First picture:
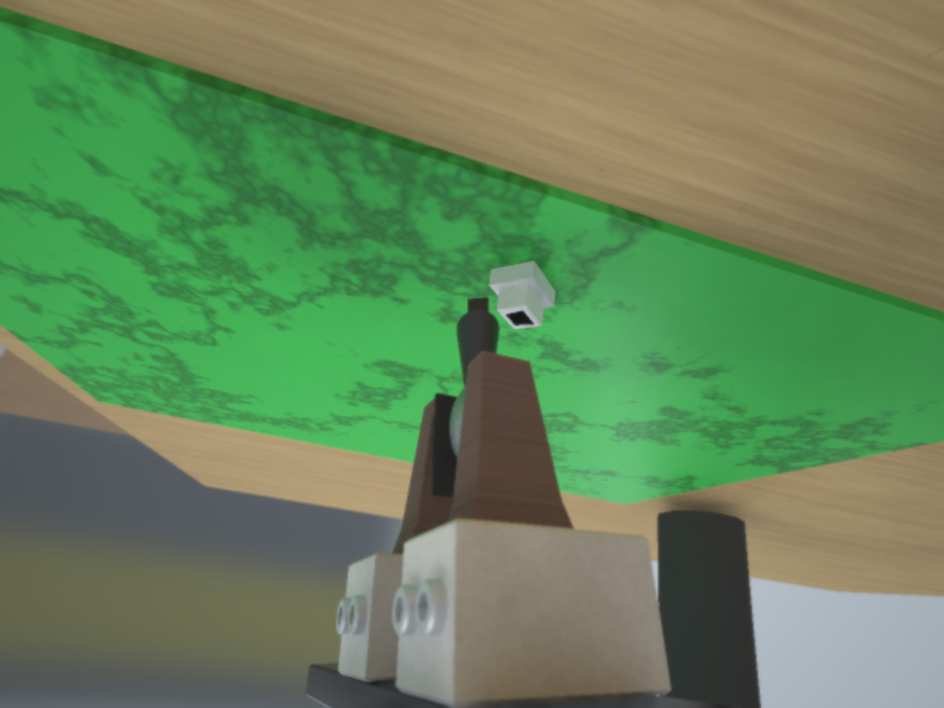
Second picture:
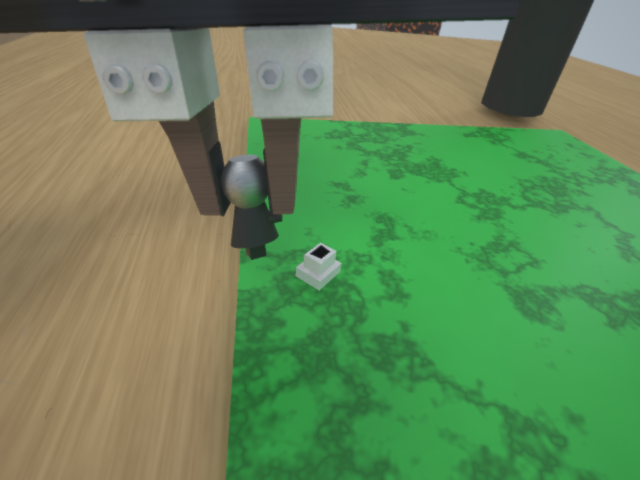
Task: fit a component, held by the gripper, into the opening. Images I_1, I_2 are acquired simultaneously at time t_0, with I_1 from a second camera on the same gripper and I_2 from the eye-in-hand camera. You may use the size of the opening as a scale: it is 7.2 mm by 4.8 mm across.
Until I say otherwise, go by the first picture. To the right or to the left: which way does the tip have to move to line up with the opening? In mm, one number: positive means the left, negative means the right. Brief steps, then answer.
Tip at [477, 305], opening at [519, 318]
Gap along the axis ≈ 13.3 mm
Pushed straight in, it lands at [485, 249]
Its miss has a component of 41.5 px to the left
Scale that way ≈ 4.37 px/mm
Offset = 41.5 / 4.37 = 9.5 mm
=> -9.5

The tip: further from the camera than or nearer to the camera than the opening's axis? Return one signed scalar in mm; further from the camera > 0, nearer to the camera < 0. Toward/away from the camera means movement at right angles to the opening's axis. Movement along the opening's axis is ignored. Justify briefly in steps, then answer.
The first picture: tip at [477, 305], opening at [519, 318]
The second picture: tip at [257, 255], opening at [320, 252]
Let g be the gap along the axis, d the offset away from the first picture's camera, and s the offset to the right in the first picture
s ≈ -9.5 mm
In the first picture it looks -1.7 mm out along the axis: 0.88 g + 0.48 d + 0.02 s = -1.7
In the second picture it looks -19.9 mm across the axis (right is positive): 0.88 d - 0.47 s = -19.9
Solving: g = 13.4 mm, d = -27.7 mm
=> -27.7

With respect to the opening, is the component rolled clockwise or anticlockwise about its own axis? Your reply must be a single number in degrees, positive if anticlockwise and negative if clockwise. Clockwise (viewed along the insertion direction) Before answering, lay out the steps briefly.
Across its tip, its midline runs from [467, 305] to [488, 305]
Matched to the opening, that would run from [468, 308] to [486, 302]
So it's rolled about 29° clockwise
=> -29

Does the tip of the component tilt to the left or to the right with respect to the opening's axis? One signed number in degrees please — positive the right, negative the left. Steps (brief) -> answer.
Tip at [477, 305]
10 mm back along its center line: [478, 350]
If it were straight, that would be at [470, 351]
The difference has a component of 7.0 px to the right
At about 5.36 px/mm, that's 7.0 / 5.36 = 1.3 mm
Its rear end leans asin(1.3 / 10) = 7° that way, so its tip points to the left
=> -7
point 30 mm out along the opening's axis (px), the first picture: [507, 433]
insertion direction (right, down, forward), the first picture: [0.13, -0.90, 0.41]
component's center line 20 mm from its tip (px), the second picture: [249, 197]
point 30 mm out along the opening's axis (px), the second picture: [328, 183]
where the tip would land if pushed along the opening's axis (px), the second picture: [258, 284]
